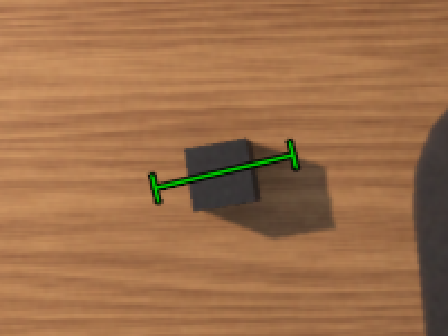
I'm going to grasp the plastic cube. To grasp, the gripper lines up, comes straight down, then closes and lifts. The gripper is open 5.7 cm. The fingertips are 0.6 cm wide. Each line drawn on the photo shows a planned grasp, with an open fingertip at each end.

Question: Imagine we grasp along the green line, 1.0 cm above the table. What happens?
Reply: It's held firmly, and lifts cleanly.
